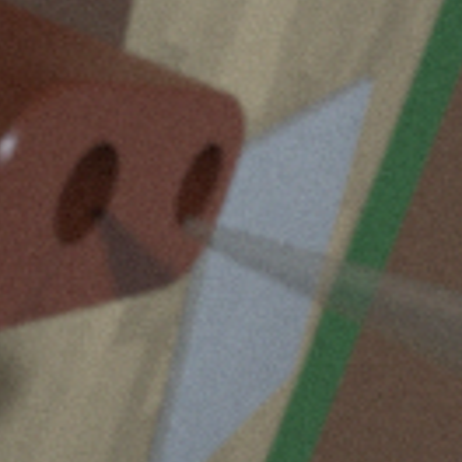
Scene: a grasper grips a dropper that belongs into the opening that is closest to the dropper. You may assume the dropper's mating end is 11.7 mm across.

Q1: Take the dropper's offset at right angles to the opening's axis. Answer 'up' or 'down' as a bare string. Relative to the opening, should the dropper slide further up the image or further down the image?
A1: down
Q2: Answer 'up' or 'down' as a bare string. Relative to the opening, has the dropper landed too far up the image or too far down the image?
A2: up
